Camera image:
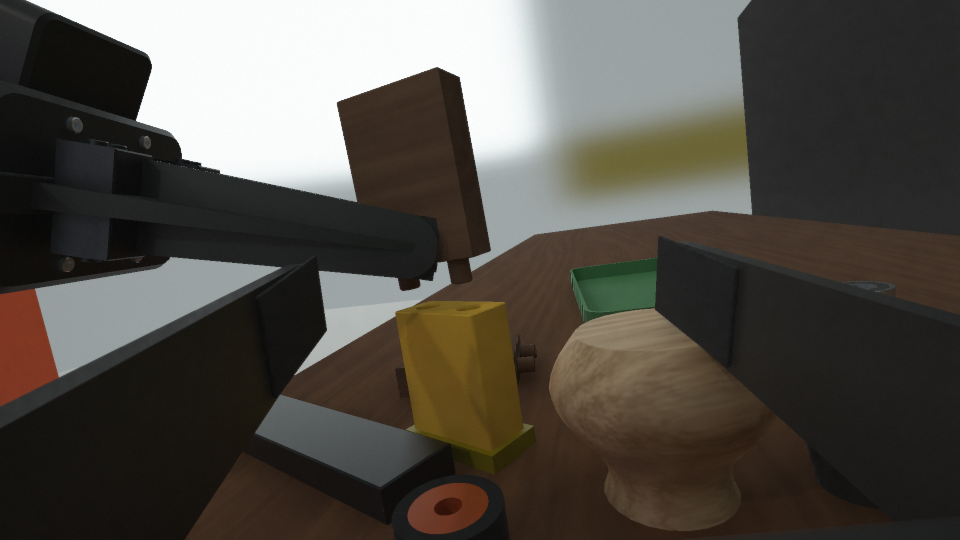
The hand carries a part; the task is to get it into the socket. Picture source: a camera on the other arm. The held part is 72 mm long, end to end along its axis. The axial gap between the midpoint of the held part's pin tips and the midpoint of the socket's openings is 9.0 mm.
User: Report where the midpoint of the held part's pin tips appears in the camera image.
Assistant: [435, 285]
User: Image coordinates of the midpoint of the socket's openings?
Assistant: [448, 307]
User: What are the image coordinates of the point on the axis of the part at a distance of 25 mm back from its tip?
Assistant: [422, 219]
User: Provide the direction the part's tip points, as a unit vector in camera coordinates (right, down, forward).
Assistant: [0.18, 0.98, 0.12]
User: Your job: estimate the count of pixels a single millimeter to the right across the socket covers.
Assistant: 2.6
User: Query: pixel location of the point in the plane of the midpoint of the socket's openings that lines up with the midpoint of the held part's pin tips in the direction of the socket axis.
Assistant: [439, 309]
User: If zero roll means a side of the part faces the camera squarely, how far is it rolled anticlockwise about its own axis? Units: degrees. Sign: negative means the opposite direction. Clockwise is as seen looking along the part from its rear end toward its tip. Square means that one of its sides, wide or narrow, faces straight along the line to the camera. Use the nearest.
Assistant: -31
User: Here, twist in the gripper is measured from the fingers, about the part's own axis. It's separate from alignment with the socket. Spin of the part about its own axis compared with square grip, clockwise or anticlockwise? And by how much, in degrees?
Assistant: 27° clockwise
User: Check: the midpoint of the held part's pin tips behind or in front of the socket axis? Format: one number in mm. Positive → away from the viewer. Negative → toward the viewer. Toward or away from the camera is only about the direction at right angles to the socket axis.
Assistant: -1.7
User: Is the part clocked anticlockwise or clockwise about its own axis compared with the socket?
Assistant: Anticlockwise
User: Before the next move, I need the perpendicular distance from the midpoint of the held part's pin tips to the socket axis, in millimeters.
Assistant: 3.7
